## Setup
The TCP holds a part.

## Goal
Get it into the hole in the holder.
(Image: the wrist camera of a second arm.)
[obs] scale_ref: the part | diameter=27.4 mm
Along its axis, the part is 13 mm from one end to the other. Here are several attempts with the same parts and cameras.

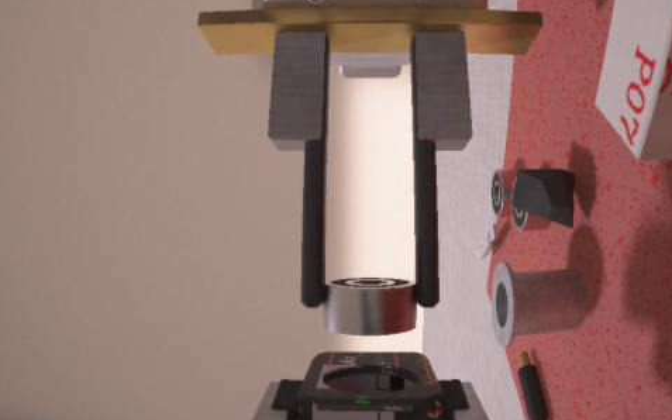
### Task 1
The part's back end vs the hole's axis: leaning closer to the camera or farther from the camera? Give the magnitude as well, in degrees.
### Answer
0°
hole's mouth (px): (370, 378)

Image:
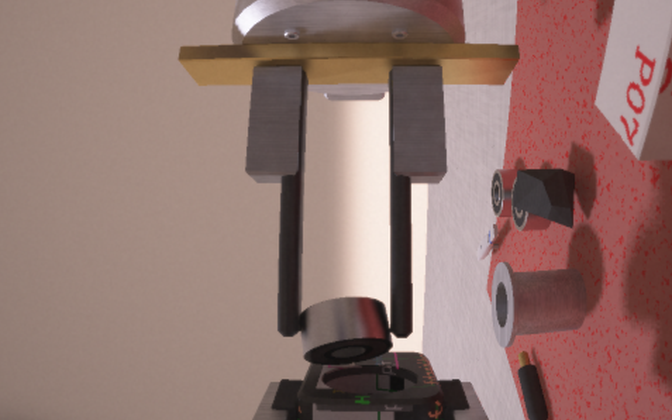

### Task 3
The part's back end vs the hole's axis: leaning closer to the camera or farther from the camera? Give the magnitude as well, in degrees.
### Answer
31° farther
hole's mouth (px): (370, 378)

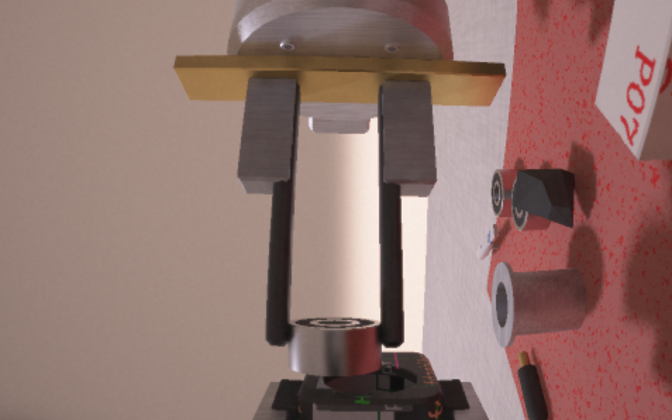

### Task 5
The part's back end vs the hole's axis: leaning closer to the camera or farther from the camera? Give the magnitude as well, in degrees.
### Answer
4° farther
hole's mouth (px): (370, 378)

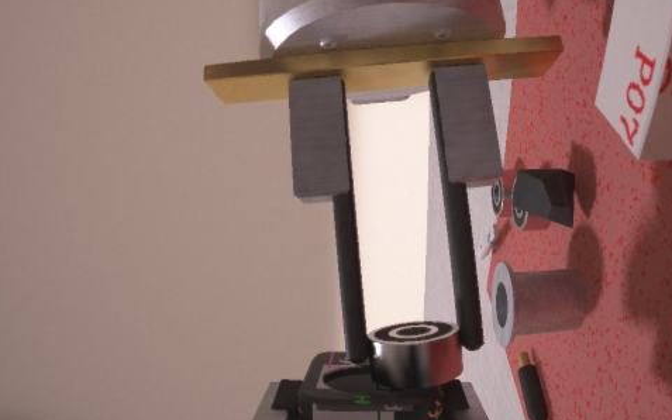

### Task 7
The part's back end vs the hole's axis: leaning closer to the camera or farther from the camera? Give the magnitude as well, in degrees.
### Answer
1° closer
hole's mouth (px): (370, 378)

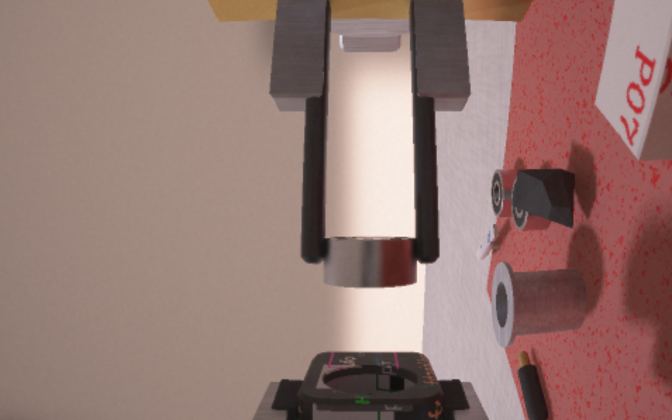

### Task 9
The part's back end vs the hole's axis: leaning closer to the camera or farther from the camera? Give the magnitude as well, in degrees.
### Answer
0°
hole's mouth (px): (370, 378)

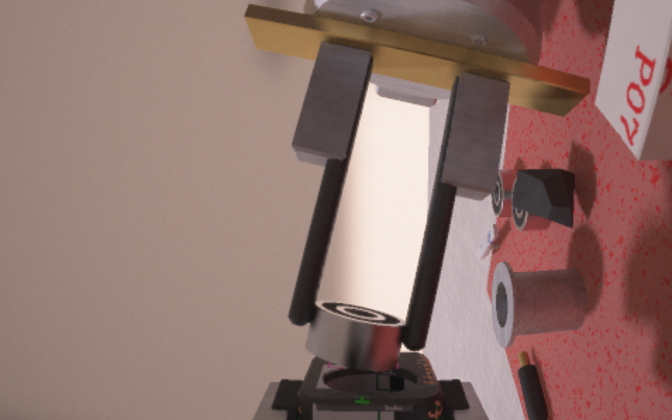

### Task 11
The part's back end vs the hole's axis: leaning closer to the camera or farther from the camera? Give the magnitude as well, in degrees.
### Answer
1° farther
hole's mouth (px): (370, 378)
